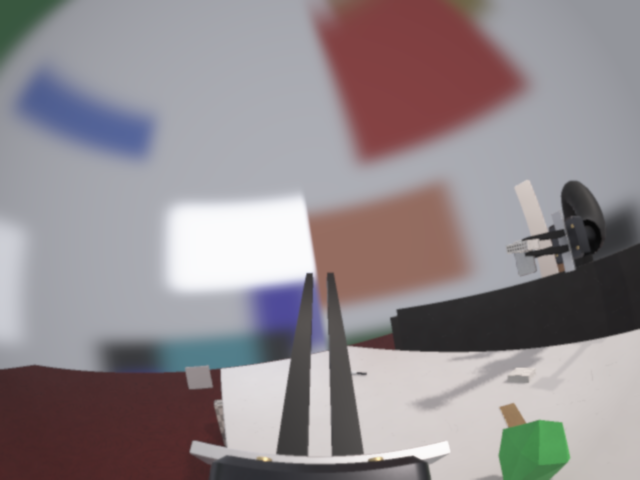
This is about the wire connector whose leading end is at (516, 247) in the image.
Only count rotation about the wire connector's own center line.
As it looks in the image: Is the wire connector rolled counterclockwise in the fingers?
No
